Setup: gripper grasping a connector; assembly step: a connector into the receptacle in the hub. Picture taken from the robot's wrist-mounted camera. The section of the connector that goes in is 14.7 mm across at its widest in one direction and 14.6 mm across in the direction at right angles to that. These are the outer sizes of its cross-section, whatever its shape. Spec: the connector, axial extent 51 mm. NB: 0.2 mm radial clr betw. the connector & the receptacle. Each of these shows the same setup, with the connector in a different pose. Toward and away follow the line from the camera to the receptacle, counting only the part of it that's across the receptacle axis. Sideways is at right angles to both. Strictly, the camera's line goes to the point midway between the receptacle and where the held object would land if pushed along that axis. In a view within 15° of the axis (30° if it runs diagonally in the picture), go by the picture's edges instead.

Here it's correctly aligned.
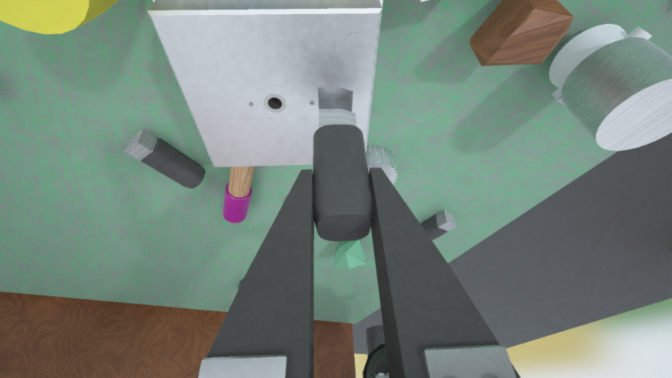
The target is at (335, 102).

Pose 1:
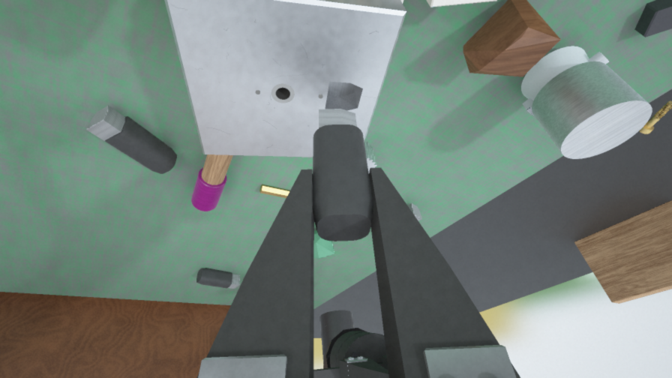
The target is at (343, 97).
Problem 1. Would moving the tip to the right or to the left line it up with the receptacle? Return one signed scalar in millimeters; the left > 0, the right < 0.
-4.9
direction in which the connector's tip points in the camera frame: [-0.04, -0.77, 0.63]

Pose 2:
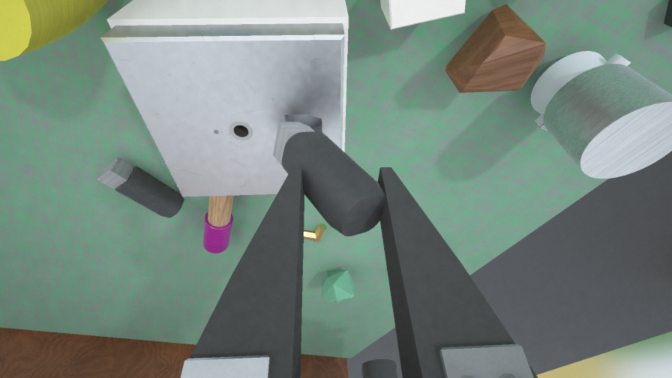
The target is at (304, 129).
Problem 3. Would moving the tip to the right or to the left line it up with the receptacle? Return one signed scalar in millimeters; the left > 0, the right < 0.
-5.0
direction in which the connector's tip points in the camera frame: [-0.54, -0.58, 0.61]

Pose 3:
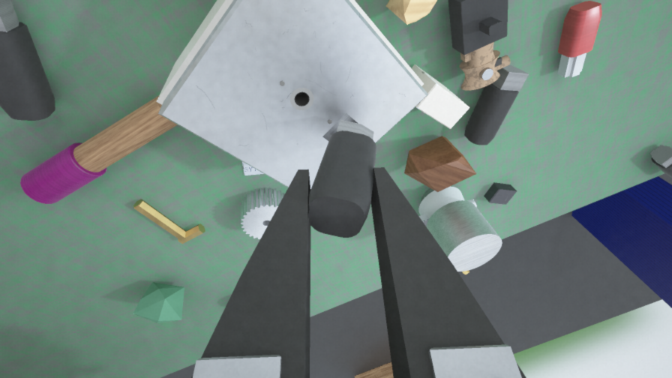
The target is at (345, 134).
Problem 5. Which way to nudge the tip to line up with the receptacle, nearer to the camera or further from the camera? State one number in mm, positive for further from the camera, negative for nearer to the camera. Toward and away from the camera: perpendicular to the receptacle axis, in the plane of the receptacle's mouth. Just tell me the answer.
2.9
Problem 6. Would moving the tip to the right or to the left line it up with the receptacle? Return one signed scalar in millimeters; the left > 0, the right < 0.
2.8
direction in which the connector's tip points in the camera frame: [0.16, -0.59, 0.79]

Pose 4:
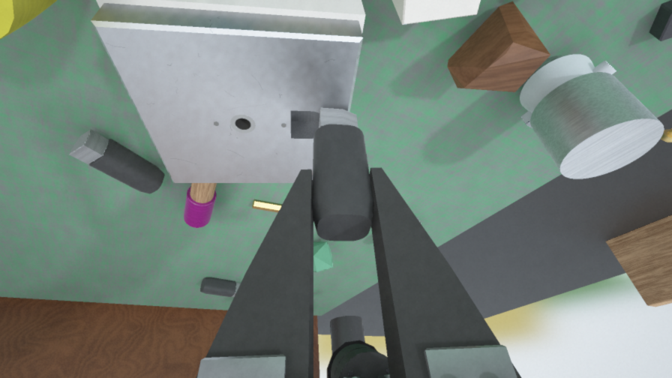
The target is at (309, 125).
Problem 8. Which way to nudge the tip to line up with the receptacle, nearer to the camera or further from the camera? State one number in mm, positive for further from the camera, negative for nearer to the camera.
0.8
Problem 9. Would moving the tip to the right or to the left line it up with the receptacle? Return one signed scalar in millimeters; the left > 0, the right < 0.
11.5
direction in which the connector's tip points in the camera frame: [-0.04, -0.77, 0.63]
